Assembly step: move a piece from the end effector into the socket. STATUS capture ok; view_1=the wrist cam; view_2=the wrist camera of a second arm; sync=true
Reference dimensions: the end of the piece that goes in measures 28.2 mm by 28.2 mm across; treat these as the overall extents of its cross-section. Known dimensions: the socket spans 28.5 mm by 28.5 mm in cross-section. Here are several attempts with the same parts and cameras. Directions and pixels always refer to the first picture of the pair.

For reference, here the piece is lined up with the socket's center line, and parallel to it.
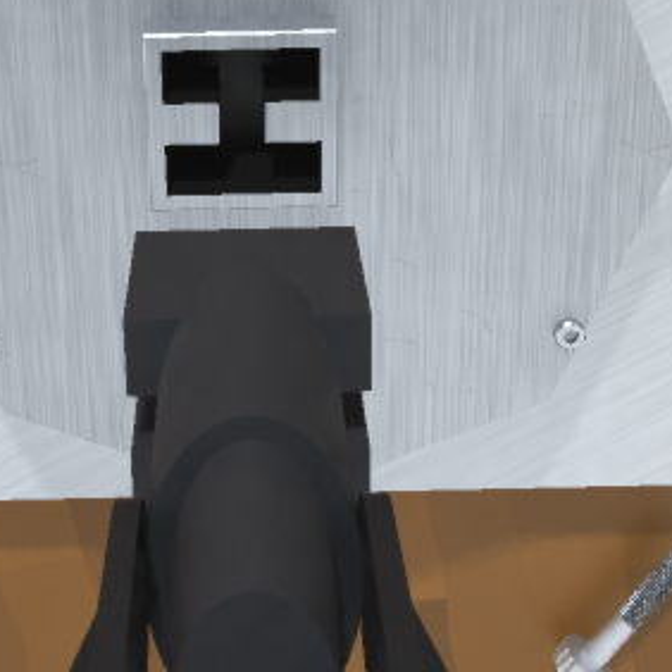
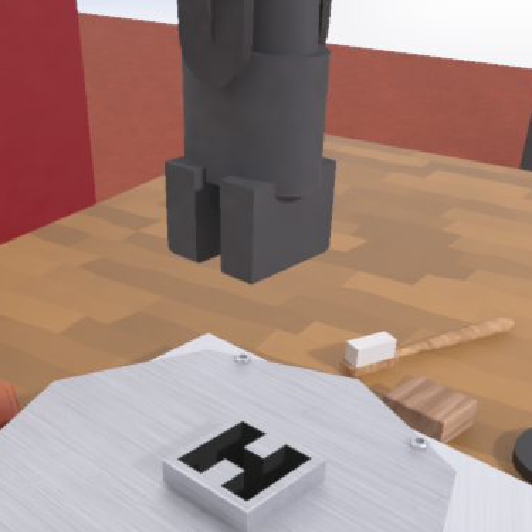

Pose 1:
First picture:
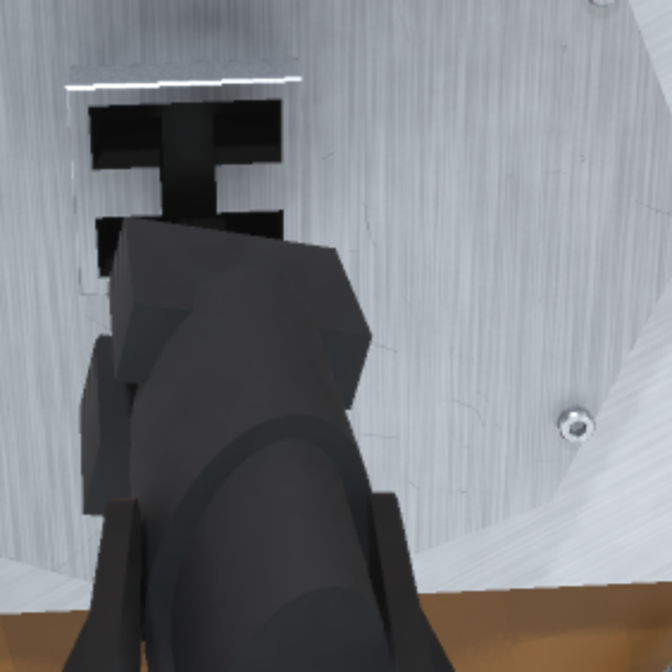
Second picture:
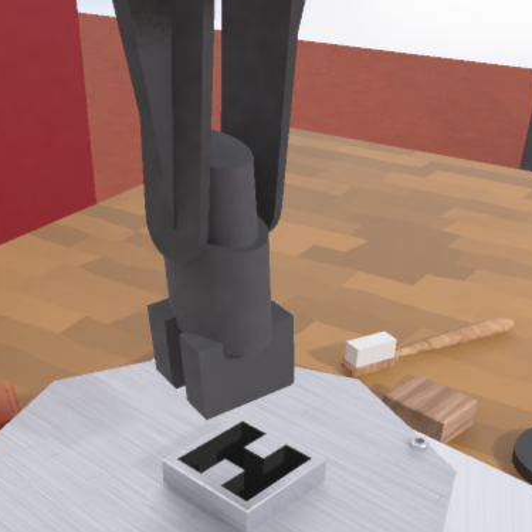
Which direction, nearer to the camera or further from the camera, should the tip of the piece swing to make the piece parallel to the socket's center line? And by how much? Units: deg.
Nearer, 0.1 degrees
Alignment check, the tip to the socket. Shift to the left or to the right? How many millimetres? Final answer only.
Left, 2 mm
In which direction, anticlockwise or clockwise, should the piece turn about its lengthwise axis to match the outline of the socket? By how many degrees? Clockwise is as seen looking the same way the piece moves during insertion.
Anticlockwise, 14.9 degrees
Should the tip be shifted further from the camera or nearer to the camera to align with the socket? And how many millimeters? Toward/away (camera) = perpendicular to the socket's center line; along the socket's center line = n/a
Nearer, 6 mm
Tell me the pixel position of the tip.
[205, 322]
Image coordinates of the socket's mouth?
[188, 190]

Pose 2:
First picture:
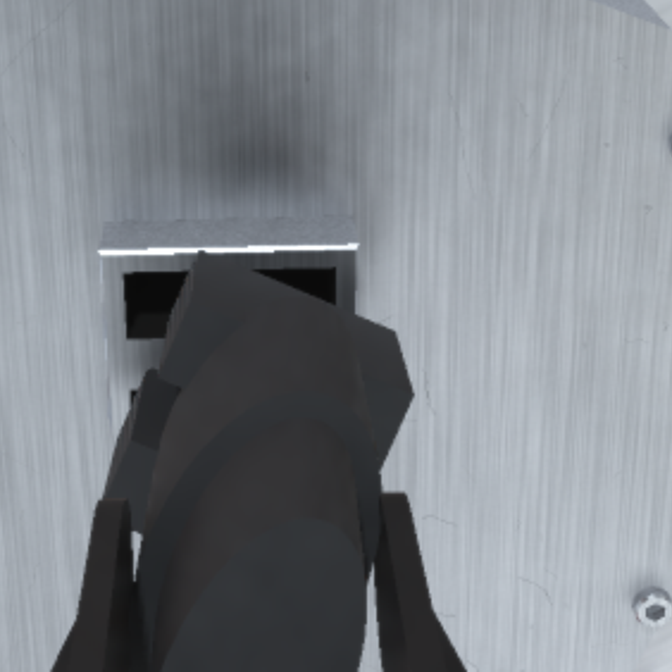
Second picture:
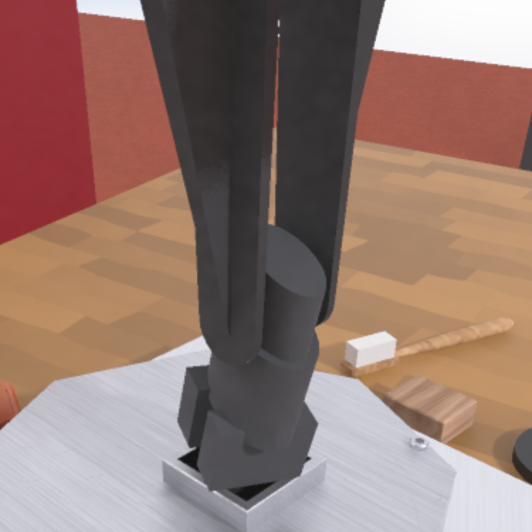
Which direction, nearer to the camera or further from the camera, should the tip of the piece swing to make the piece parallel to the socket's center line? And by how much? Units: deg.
Nearer, 12.6 degrees
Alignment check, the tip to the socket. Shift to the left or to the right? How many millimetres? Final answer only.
Left, 3 mm
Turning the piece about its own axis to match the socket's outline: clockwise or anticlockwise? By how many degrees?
Anticlockwise, 24.4 degrees
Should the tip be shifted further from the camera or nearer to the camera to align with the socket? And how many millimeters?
0 mm
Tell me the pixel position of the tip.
[255, 380]
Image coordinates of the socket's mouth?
[231, 362]
